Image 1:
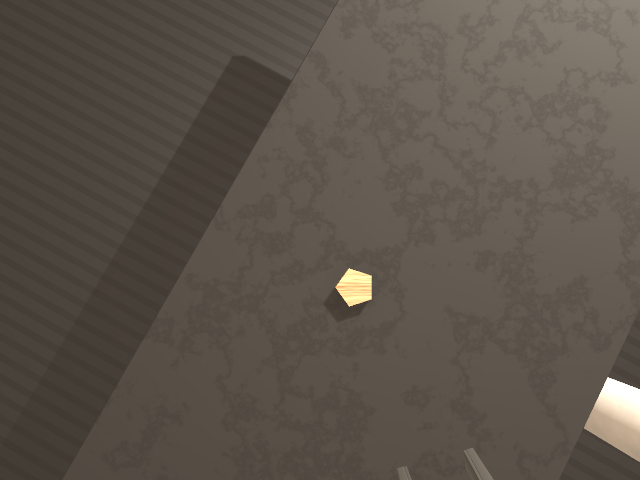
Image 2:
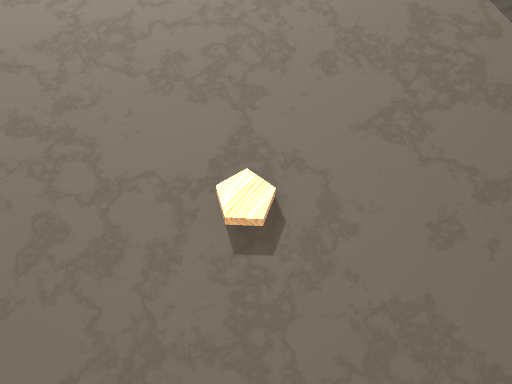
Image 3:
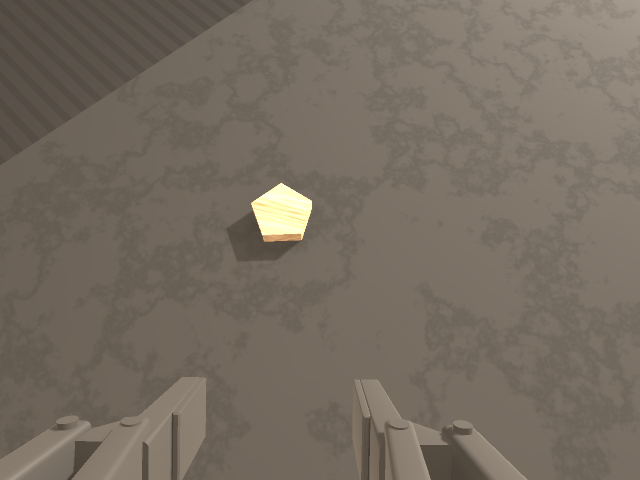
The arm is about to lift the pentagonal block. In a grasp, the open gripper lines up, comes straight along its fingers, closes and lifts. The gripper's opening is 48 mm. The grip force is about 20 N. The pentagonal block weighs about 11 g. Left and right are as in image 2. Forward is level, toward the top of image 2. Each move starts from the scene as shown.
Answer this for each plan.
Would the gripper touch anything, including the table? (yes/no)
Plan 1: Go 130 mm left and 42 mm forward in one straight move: no
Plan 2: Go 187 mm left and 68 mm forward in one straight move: no
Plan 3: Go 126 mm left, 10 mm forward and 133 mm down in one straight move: no
